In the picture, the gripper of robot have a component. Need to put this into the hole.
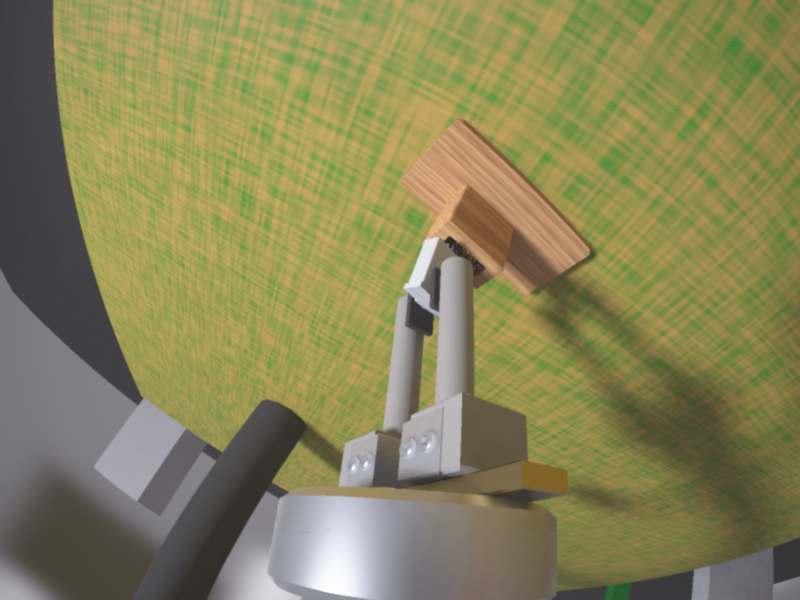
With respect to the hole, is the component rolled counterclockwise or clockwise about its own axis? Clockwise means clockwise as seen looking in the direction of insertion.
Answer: Clockwise
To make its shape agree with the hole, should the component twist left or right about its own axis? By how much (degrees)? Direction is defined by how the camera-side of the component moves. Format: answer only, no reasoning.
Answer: Left, 18°
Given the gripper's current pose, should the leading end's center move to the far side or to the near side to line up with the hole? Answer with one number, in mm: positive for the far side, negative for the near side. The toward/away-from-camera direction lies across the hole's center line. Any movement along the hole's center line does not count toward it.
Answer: 2.4
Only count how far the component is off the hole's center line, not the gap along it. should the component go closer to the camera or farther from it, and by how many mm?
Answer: farther from the camera, 2.4 mm
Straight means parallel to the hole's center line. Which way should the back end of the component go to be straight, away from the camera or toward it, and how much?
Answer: Toward the camera, 17 degrees.
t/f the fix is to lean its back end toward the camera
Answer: true
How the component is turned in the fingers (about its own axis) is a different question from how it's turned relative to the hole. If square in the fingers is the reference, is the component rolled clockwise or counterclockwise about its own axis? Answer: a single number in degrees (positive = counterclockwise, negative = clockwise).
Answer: -17
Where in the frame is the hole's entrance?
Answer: (462, 257)
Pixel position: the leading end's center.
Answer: (447, 254)
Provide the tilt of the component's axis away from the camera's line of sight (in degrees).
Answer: 55°
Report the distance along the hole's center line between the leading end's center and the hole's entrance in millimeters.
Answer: 5.3 mm
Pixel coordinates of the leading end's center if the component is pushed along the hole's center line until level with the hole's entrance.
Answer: (450, 246)
